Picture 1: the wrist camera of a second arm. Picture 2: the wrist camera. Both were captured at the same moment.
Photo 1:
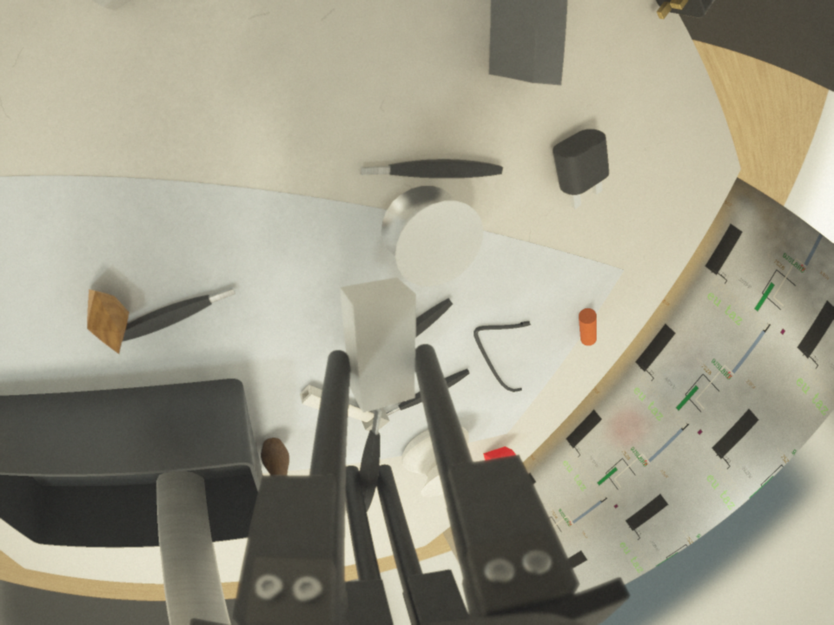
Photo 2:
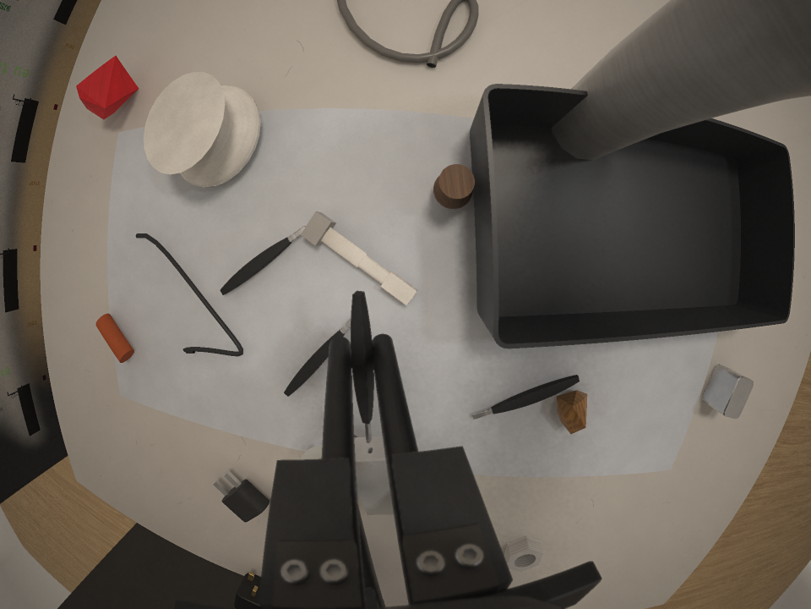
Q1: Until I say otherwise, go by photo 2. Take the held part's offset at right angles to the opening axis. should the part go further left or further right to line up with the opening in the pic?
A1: further left
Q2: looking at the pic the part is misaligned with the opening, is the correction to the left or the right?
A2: to the left
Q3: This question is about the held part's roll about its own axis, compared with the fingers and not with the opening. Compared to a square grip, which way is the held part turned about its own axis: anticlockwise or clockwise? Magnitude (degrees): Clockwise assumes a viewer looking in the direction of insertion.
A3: Hard to tell from this view: probably between 48.0° clockwise and 6.0° clockwise. I'd look again from closer, or from another side.
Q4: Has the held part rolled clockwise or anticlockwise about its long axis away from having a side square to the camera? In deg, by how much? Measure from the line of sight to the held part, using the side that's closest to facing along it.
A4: Can't tell exactly from this view: probably between 45.0° clockwise and 1.0° anticlockwise. A closer look or another angle would help.
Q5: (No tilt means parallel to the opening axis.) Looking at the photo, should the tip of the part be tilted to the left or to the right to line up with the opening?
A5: To the right.
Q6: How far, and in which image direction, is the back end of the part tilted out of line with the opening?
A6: 9.6° to the right
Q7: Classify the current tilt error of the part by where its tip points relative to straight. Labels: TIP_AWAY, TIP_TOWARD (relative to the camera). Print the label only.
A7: TIP_AWAY
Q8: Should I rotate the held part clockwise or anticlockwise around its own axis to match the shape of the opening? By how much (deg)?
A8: Hard to tell from this view: somewhere between 12.0° clockwise and 31.0° anticlockwise. A closer look or another angle would help.
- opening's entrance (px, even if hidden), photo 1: (379, 399)
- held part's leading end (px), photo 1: (378, 409)
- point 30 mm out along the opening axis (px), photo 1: (382, 442)
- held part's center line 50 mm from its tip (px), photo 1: (368, 477)
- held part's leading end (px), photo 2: (369, 440)
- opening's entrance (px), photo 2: (370, 450)
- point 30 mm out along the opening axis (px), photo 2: (355, 408)
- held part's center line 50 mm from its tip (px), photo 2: (362, 360)
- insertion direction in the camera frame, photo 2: [0.18, 0.91, 0.38]
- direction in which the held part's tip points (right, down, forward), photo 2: [0.00, 0.91, 0.41]
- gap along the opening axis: 6.8 mm
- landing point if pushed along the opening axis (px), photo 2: (372, 449)
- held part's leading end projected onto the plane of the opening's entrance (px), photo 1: (377, 398)
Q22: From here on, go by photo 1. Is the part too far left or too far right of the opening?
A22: left
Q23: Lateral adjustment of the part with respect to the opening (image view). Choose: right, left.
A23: Right
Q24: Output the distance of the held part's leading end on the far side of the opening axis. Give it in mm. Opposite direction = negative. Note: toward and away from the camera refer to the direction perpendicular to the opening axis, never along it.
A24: 0.4
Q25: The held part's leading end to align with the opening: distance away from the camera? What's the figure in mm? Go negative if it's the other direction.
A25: -0.4
